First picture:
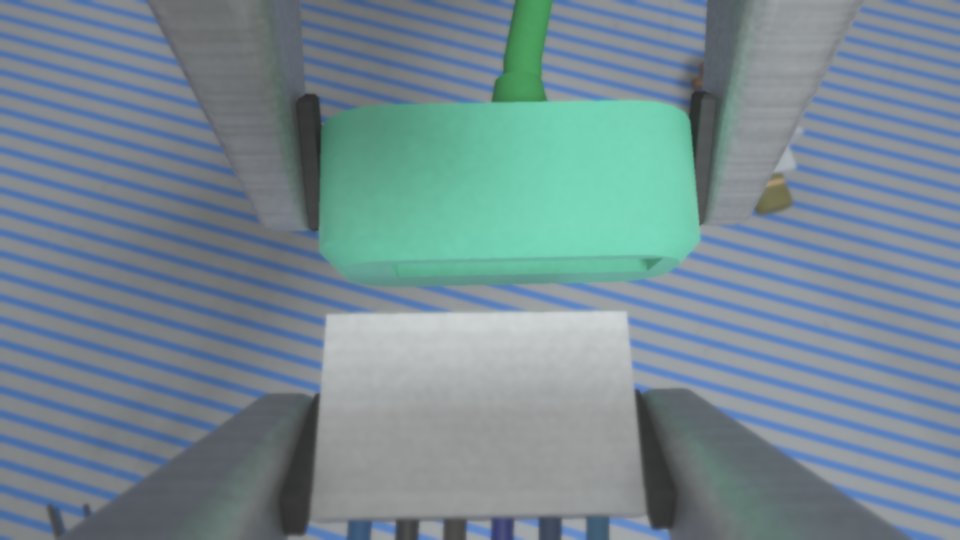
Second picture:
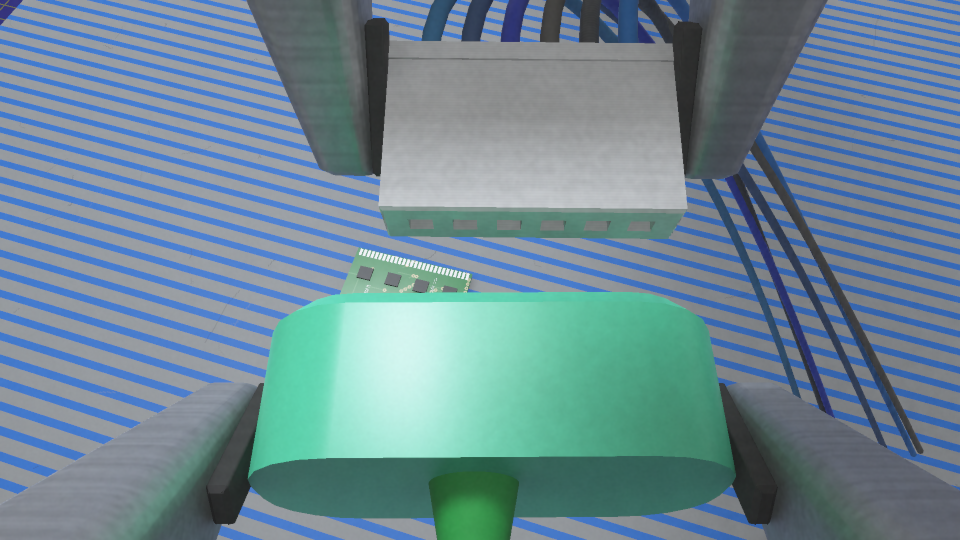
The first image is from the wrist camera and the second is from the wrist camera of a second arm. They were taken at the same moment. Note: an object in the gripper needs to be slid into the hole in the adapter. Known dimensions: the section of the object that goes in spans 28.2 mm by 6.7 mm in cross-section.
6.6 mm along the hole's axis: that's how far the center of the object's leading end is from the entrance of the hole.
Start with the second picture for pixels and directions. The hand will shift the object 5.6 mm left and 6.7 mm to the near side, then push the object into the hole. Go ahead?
No. That move goes the wrong way. Swing the object's rear end 12 degrees to the far side, pivoting on its leading end. Shift the object 5.6 mm left and 6.7 mm to the far side. Then guide it straight in.
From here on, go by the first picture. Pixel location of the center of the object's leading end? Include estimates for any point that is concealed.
(477, 321)
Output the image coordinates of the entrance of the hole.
(525, 267)
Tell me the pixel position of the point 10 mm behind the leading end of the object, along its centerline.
(478, 423)
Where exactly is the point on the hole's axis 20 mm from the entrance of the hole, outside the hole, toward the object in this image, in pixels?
(532, 455)
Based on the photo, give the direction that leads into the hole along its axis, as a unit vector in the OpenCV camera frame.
[-0.03, -0.98, 0.20]
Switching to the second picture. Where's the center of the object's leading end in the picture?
(531, 225)
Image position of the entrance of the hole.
(474, 320)
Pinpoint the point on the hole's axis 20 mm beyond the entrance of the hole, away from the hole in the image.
(475, 163)
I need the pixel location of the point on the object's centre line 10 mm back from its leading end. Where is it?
(529, 133)
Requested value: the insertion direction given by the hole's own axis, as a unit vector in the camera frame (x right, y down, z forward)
[0.01, 0.85, -0.53]
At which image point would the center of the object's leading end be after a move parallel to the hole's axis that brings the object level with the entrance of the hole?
(533, 285)
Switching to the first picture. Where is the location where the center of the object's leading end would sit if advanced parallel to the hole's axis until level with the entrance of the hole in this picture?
(475, 255)
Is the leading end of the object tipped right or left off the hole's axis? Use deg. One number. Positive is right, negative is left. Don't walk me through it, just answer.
0
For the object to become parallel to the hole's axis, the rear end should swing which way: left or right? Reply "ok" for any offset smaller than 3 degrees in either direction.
ok
